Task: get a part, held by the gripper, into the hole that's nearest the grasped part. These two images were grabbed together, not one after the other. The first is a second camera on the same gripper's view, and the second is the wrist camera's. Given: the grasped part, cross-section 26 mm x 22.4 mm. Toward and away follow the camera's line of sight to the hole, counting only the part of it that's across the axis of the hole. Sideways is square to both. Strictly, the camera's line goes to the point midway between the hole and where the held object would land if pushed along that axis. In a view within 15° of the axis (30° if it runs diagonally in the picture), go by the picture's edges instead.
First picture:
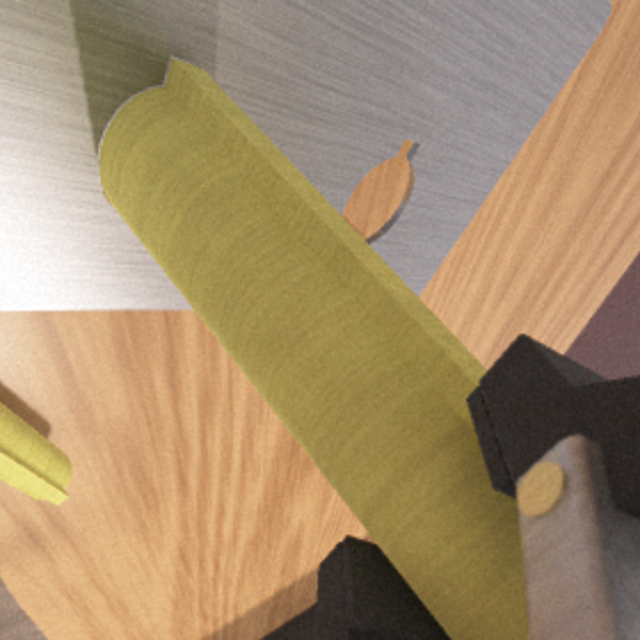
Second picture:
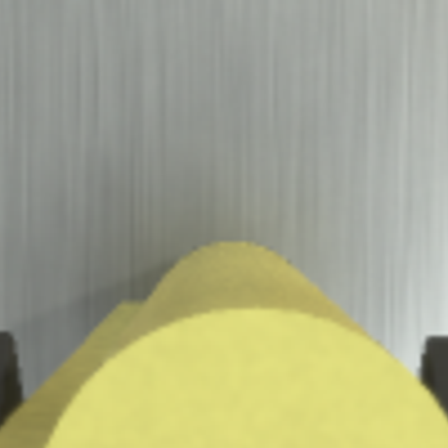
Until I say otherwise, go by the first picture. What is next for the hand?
It's lined up and straight, so guide it straight in.
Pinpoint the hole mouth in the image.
(158, 159)
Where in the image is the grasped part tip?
(159, 160)
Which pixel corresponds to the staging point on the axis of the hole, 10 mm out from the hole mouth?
(189, 195)
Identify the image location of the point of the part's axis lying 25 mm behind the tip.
(238, 253)
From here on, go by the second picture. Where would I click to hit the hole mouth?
(233, 326)
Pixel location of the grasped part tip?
(232, 325)
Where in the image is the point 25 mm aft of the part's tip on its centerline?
(235, 348)
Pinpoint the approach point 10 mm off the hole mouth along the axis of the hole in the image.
(233, 334)
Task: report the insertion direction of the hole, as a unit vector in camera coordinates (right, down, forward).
[0.01, -0.09, 1.00]
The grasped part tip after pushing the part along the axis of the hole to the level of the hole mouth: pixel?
(232, 325)
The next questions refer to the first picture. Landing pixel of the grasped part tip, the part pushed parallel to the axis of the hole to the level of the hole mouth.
(159, 159)
